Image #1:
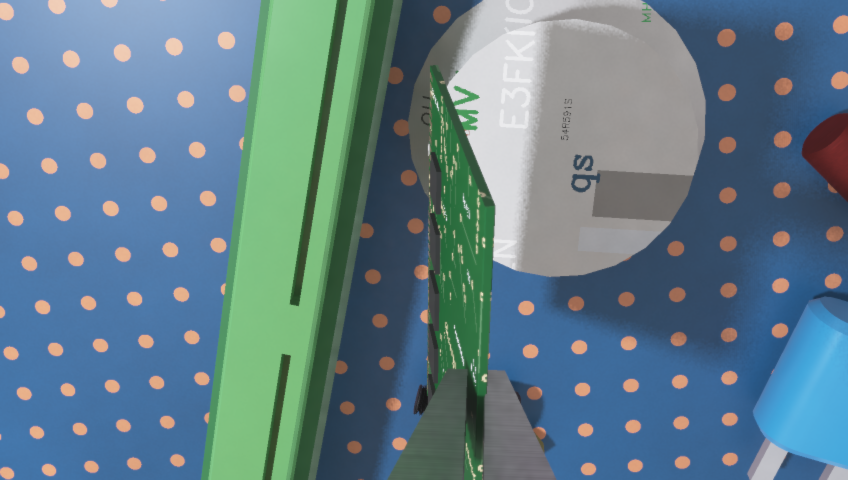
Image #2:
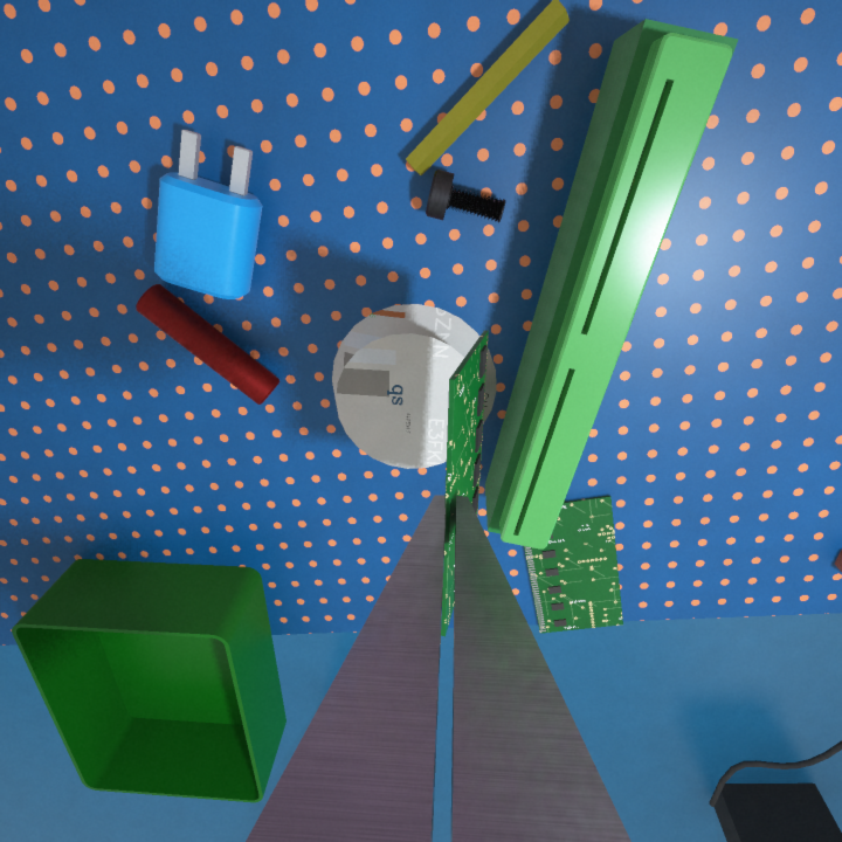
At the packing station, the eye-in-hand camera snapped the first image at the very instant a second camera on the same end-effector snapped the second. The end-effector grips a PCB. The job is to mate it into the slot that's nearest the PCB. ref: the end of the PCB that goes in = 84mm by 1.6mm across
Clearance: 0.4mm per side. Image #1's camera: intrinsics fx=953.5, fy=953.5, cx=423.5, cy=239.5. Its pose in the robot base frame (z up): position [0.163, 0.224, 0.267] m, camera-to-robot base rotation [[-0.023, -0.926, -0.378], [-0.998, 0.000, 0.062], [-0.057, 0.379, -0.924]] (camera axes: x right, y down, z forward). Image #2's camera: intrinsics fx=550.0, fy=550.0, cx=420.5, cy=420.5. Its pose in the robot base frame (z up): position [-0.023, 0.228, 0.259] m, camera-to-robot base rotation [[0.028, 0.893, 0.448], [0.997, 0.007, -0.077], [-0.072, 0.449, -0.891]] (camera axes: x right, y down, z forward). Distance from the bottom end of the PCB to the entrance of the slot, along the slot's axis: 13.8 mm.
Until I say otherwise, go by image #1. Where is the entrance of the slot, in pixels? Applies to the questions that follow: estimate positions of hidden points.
(319, 147)
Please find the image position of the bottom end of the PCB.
(431, 242)
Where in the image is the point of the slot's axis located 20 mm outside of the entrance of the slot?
(304, 174)
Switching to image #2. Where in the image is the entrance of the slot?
(541, 458)
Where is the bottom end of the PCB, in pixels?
(480, 435)
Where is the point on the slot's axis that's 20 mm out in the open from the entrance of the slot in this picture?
(547, 484)
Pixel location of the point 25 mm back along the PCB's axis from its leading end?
(470, 460)
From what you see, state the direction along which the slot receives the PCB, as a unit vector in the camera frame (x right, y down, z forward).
[0.07, -0.45, 0.89]
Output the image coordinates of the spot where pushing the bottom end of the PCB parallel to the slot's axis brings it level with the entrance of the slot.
(479, 419)
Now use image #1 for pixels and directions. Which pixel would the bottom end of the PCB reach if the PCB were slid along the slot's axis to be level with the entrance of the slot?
(434, 221)
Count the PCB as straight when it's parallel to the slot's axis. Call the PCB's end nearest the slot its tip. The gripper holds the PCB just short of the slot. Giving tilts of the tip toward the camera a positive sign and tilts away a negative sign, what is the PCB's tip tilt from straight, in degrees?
+3°
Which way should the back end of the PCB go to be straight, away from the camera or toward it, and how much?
Toward the camera, 3 degrees.
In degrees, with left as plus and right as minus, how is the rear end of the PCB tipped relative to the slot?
-11°
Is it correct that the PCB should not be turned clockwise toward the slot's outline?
No
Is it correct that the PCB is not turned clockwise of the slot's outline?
Yes
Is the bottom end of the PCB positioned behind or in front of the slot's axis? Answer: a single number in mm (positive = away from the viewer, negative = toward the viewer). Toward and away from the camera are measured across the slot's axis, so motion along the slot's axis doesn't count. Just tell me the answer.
8.9
